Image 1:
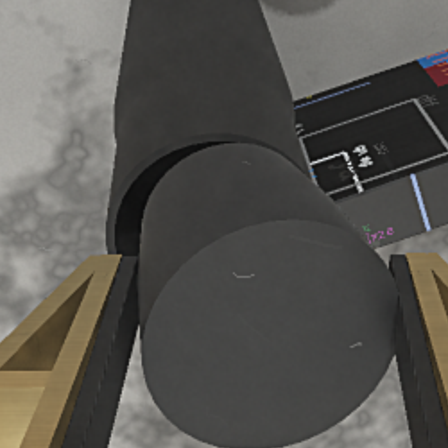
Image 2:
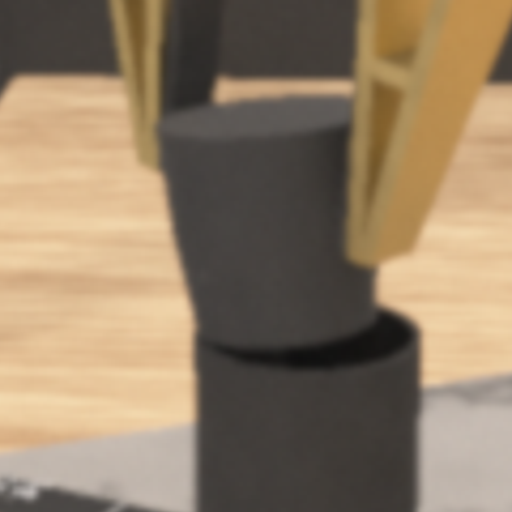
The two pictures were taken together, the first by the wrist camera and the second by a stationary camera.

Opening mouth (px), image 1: (216, 233)
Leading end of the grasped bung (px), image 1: (229, 223)
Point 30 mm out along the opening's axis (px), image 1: (227, 350)
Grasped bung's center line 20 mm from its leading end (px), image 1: (257, 292)
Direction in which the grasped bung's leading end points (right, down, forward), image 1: [-0.26, -0.31, 0.91]
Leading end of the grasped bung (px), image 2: (285, 321)
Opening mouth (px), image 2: (307, 332)
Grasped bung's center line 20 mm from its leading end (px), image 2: (273, 188)
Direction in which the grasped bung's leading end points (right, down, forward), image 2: [0.10, 0.98, 0.17]
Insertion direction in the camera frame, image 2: [0.01, 0.97, 0.26]
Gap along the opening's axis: 1.8 mm
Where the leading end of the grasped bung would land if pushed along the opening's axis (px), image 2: (285, 333)
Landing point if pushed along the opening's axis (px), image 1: (228, 217)
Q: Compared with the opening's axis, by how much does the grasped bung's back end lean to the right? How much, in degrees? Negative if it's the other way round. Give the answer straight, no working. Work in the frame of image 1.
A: 7.1
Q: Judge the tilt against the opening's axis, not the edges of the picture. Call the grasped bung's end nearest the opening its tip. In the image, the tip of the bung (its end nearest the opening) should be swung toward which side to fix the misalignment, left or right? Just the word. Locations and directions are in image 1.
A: right
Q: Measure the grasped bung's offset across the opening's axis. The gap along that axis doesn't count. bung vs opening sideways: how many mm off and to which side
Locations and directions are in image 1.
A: 2.2 mm, right
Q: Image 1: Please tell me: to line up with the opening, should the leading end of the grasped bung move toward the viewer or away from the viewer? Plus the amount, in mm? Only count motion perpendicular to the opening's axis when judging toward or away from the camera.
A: 2.4 mm away
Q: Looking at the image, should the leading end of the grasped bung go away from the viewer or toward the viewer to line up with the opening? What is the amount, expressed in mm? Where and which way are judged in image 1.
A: 2.4 mm away
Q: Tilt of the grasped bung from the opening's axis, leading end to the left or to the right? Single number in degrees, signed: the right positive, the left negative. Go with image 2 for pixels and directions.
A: 5.3
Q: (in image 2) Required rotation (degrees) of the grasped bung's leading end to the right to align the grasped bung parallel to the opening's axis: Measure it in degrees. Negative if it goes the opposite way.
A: -5.3
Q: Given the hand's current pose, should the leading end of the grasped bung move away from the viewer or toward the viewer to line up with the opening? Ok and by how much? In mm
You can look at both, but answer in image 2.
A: 0.5 mm away
